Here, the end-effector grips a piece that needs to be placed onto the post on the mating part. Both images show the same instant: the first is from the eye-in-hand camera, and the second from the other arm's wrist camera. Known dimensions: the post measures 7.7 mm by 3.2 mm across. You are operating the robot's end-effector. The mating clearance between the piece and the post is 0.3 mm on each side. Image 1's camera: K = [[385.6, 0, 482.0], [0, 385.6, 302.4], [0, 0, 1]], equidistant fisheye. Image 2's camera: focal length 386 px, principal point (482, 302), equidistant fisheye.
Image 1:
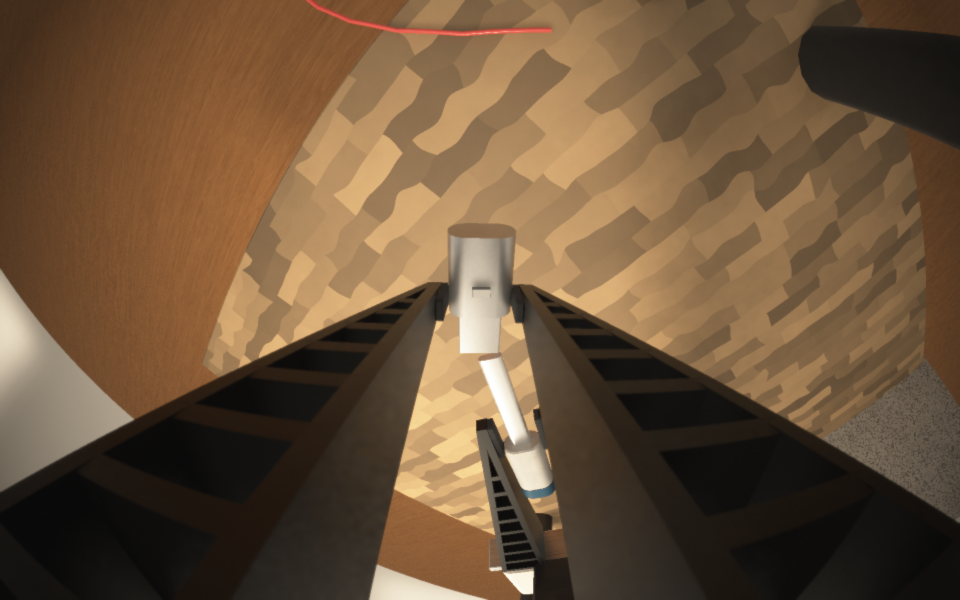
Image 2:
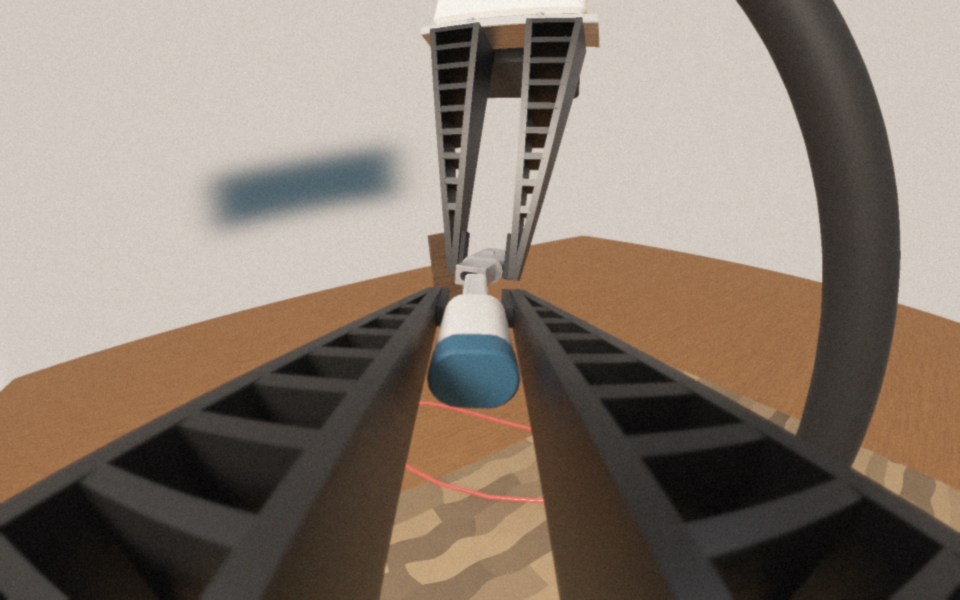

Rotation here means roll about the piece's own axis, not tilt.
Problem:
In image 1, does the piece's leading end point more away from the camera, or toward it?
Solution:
Away
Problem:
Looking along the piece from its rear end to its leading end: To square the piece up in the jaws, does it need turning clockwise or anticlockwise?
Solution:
Clockwise
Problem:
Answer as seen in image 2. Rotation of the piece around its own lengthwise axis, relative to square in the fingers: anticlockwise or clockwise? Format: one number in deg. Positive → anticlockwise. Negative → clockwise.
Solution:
-3
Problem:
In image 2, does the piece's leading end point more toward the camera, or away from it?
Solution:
Toward
